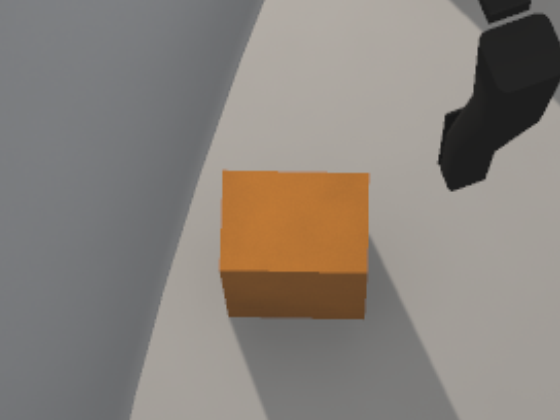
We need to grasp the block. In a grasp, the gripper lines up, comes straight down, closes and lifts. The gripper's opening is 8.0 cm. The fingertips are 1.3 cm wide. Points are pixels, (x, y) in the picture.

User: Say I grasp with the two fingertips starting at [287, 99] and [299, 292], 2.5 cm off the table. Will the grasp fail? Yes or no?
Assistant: Yes
